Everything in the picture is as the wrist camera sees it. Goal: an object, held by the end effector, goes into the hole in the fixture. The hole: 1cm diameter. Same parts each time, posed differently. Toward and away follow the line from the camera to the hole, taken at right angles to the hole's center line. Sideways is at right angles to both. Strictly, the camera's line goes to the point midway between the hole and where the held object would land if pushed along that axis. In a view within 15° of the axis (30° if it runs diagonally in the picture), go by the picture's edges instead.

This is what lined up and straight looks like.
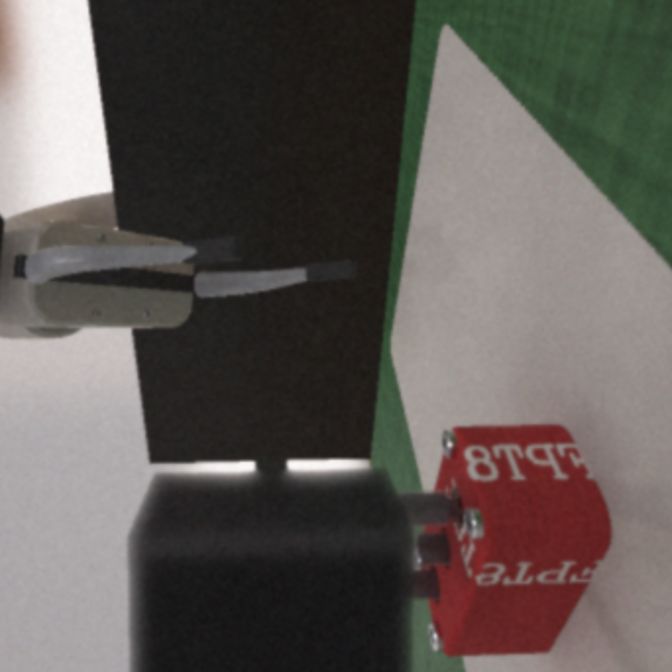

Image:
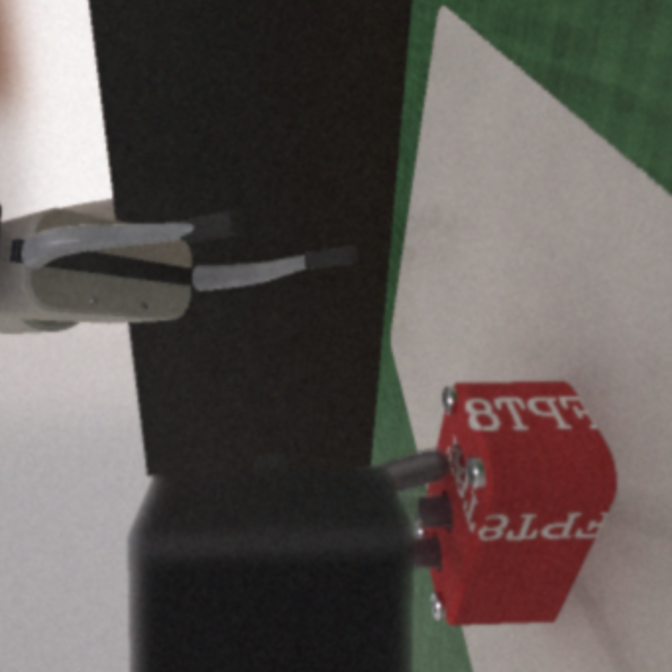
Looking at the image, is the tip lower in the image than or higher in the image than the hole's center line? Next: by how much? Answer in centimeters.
Higher, 0.10 cm

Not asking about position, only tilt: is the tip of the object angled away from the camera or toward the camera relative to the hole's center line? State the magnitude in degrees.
Toward, 7.2 deg
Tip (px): [450, 460]
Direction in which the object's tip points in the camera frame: [0.96, -0.27, 0.02]

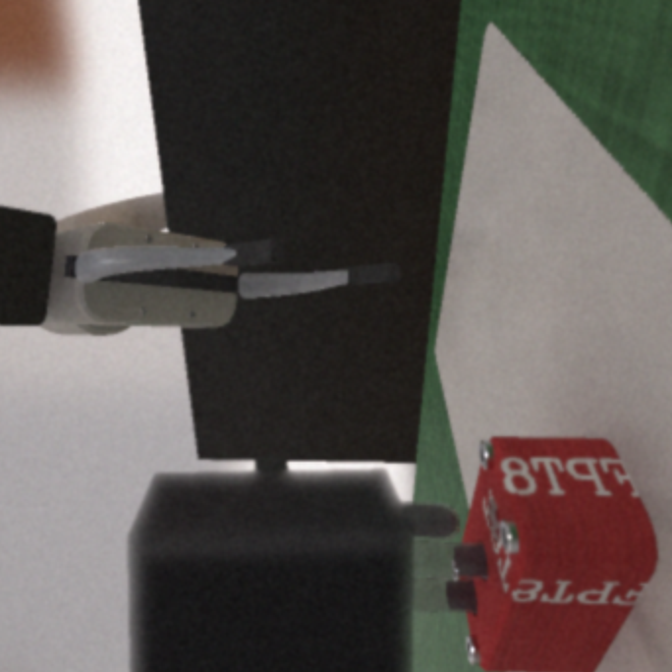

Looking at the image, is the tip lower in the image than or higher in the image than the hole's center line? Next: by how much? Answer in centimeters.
Lower, 0.07 cm
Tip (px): [459, 522]
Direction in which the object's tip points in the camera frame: [1.00, 0.02, -0.06]

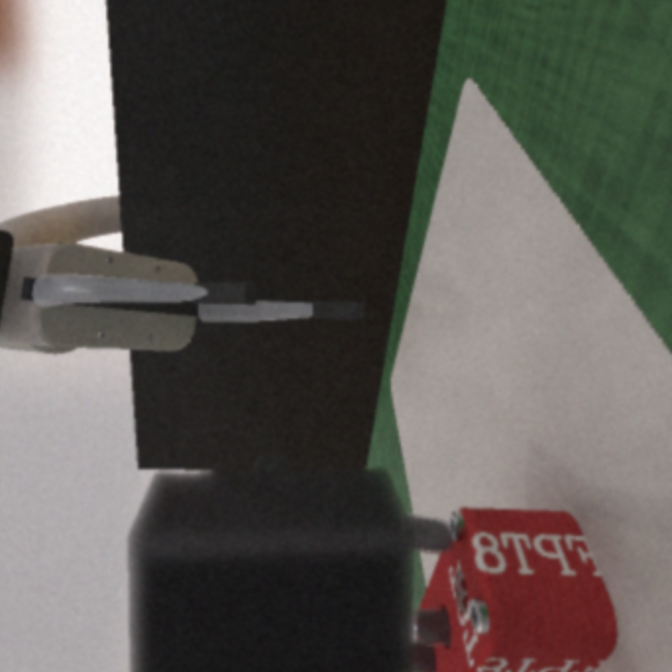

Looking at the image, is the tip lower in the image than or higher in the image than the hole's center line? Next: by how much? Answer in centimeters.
Higher, 1.16 cm

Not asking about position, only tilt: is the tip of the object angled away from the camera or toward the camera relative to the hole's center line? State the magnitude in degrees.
Away, 3.2 deg
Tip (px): [454, 538]
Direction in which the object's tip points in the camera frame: [0.99, 0.16, 0.04]

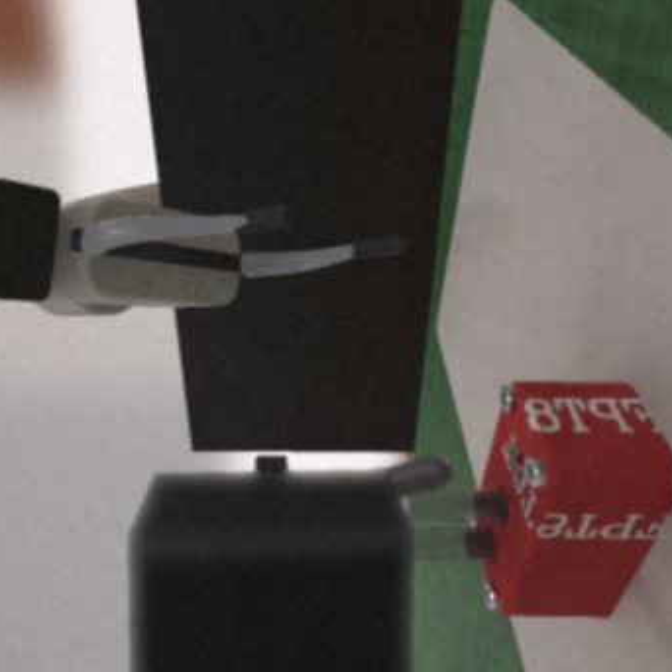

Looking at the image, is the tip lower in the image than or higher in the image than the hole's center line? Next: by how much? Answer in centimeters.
Lower, 0.16 cm

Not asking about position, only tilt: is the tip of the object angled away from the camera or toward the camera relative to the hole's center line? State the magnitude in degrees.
Toward, 9.9 deg
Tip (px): [452, 468]
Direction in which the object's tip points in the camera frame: [0.96, -0.28, -0.09]

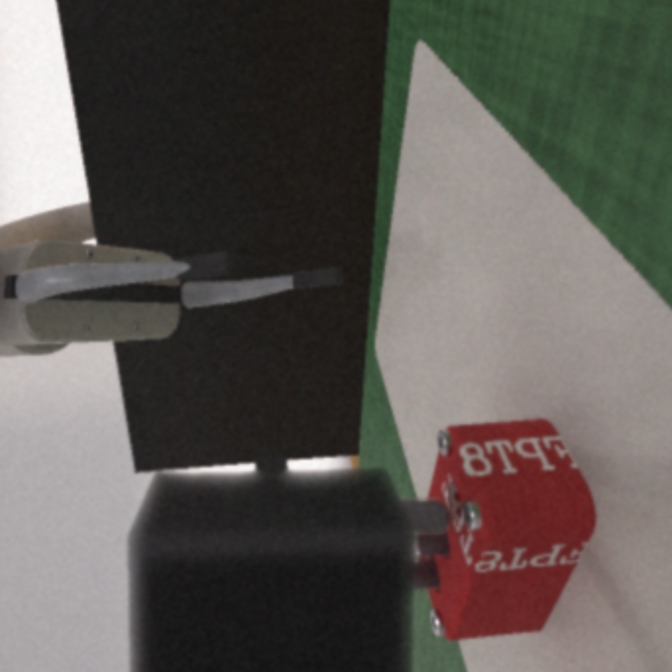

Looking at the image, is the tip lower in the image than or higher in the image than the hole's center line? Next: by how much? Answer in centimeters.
Lower, 0.34 cm

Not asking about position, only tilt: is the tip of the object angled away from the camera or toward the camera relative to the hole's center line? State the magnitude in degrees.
Away, 5.7 deg
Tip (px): [451, 516]
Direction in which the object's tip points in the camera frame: [0.99, 0.09, 0.13]

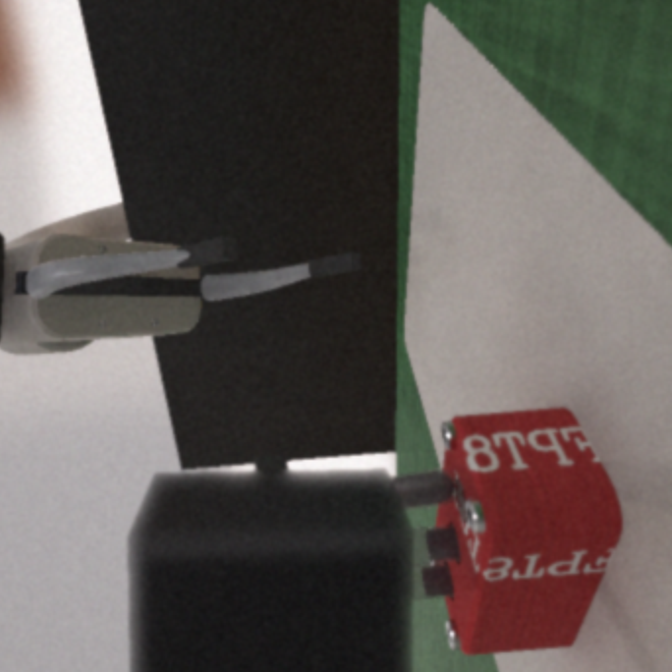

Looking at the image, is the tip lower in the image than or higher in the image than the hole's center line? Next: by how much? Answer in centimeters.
Higher, 0.37 cm

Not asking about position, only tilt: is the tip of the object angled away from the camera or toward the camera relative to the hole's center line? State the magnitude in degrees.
Toward, 4.5 deg
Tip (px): [456, 484]
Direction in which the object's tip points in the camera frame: [0.98, -0.17, -0.04]

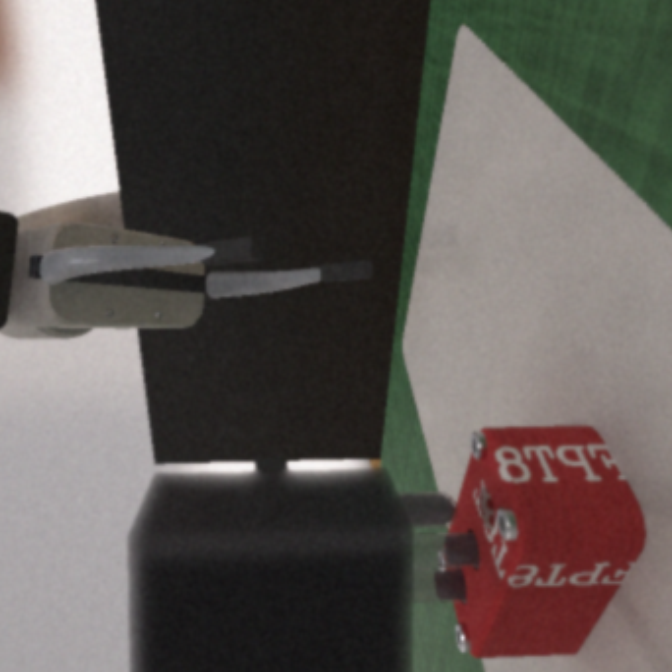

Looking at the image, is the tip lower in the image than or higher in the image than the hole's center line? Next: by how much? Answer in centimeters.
Higher, 0.02 cm

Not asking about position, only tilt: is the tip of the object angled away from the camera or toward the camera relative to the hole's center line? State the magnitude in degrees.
Toward, 0.4 deg
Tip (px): [457, 508]
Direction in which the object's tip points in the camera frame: [1.00, 0.00, 0.03]
